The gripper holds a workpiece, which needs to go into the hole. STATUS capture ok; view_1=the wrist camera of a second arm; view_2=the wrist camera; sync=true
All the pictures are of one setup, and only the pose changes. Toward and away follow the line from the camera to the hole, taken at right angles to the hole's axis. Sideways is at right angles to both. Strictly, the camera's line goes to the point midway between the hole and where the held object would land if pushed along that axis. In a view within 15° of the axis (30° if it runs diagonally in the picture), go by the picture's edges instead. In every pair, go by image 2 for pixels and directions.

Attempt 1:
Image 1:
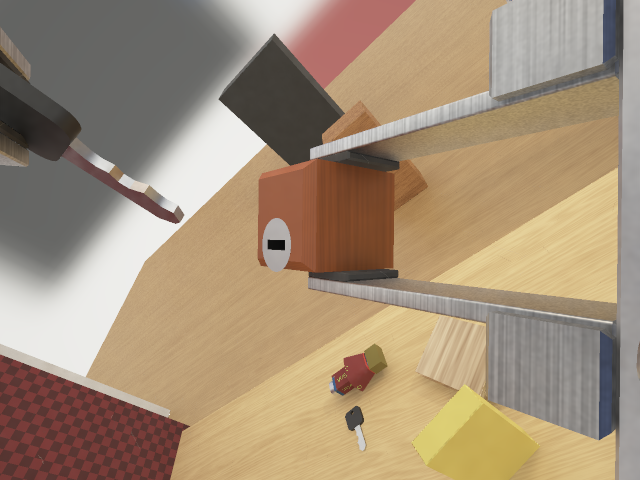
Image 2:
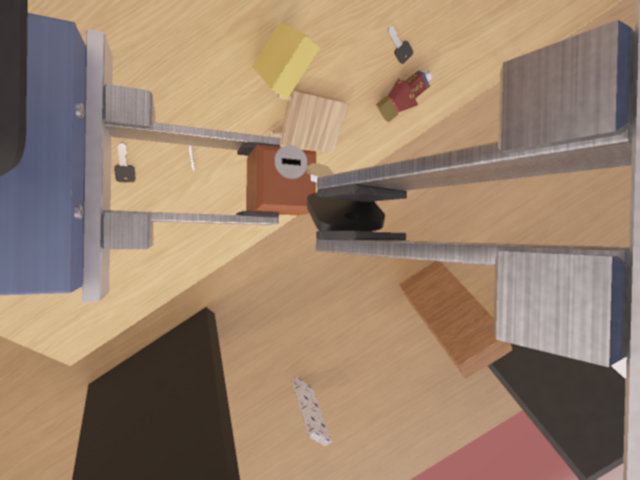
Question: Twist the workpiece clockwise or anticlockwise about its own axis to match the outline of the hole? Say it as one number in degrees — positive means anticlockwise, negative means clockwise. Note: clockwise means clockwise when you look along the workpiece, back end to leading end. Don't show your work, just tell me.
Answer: -8
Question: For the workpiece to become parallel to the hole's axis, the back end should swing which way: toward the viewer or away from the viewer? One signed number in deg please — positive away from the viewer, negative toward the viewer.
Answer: +20
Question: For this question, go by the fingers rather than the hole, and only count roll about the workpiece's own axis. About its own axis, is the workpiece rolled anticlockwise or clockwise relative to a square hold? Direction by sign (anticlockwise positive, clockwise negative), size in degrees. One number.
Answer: +8
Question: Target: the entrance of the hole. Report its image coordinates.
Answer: [291, 161]
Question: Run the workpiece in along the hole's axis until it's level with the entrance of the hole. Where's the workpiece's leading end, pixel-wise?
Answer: [296, 175]
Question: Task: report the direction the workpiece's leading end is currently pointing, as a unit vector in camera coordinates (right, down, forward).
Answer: [-0.27, -0.53, 0.80]

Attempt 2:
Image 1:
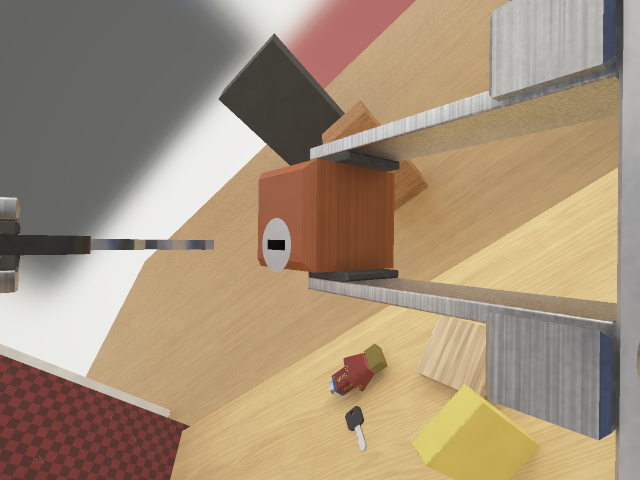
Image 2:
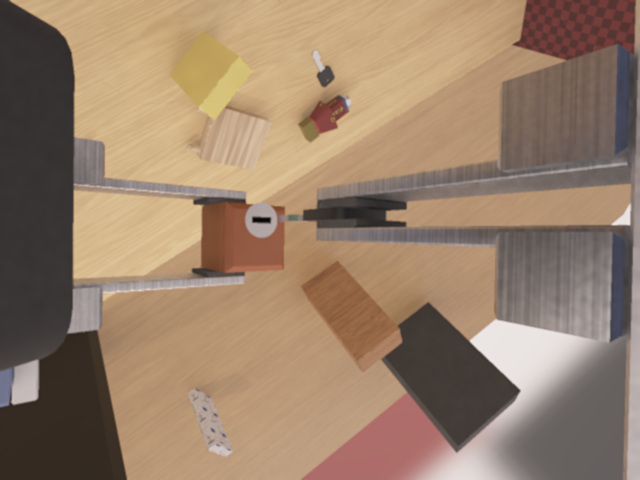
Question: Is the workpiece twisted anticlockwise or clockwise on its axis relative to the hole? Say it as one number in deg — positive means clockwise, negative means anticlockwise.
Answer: 0
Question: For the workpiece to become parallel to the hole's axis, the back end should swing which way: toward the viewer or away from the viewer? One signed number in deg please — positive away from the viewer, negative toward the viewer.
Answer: 0
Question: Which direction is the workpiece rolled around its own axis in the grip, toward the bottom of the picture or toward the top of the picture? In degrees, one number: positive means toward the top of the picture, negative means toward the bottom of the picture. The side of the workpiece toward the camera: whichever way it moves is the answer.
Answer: 0
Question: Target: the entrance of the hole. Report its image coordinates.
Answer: [261, 220]
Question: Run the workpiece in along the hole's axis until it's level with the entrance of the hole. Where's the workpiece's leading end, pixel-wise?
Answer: [261, 220]
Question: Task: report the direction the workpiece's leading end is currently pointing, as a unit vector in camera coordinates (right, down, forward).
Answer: [-0.60, -0.02, 0.80]

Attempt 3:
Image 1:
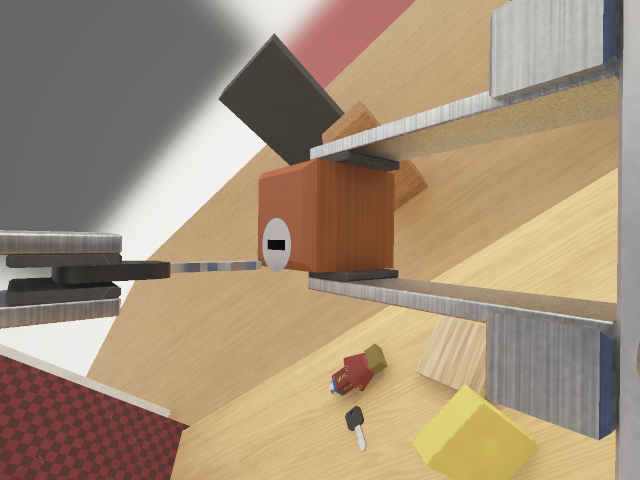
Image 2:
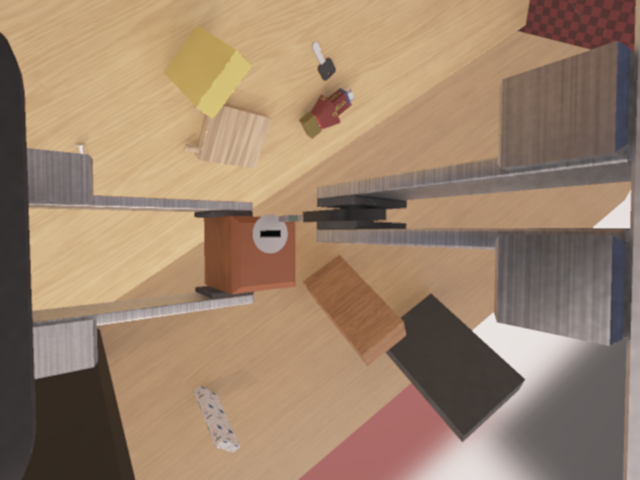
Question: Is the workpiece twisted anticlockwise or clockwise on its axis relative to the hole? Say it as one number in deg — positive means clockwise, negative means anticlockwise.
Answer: -1
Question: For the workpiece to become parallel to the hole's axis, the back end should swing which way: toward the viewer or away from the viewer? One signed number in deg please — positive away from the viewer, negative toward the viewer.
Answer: 0
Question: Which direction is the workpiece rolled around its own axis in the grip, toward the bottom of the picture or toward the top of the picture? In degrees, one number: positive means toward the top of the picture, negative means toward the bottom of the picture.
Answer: -3
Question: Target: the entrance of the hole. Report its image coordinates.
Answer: [270, 233]
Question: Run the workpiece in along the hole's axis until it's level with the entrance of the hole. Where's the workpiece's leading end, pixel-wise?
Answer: [279, 219]
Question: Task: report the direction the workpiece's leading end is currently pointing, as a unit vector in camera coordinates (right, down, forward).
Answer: [-0.60, -0.02, 0.80]
